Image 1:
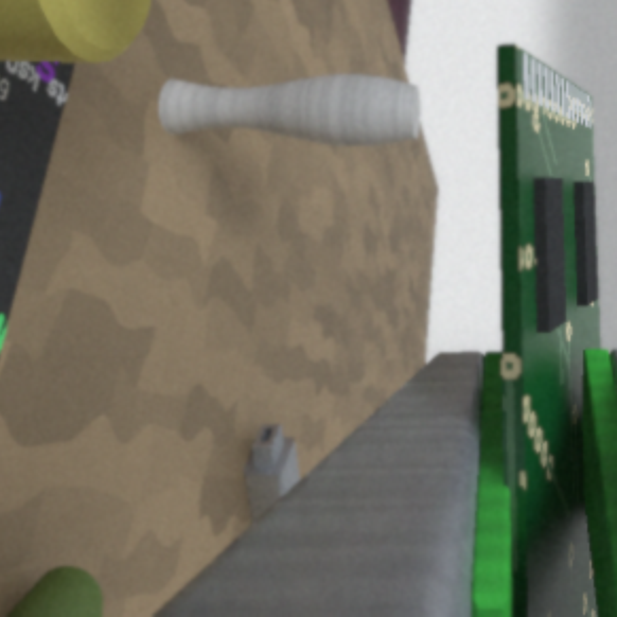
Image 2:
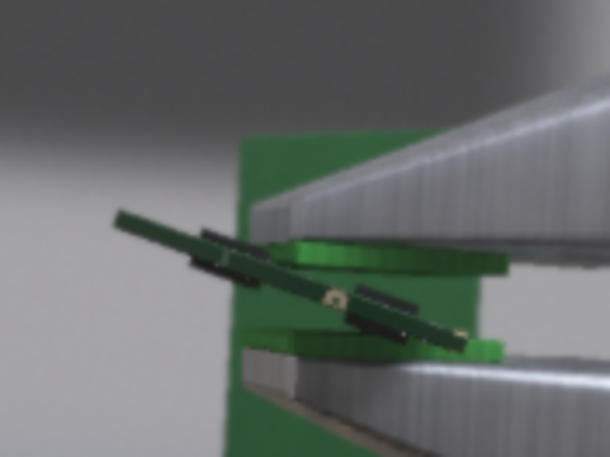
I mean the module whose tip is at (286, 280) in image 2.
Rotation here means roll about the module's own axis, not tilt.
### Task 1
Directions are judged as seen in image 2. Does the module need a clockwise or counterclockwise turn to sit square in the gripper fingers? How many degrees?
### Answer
counterclockwise, 17°

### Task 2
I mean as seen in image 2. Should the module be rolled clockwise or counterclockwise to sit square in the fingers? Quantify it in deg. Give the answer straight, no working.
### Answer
counterclockwise, 17°

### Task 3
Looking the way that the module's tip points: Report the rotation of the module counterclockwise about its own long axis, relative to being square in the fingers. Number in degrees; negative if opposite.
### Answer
17

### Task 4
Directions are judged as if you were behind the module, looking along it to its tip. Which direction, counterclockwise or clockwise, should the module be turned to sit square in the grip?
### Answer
clockwise
